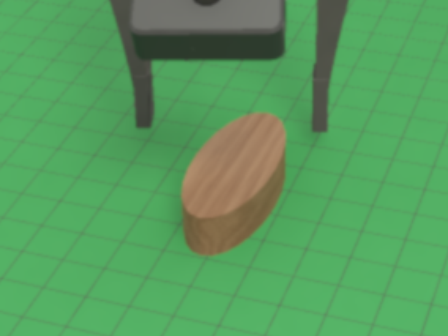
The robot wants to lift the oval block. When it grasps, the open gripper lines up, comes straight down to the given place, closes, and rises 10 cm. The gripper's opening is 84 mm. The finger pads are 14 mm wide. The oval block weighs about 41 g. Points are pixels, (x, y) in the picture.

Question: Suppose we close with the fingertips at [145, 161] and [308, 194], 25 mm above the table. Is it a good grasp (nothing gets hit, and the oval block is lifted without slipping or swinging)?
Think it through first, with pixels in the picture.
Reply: Way in: clear.
Between the pads: nothing. They close 3 mm short of it.
Answer: No
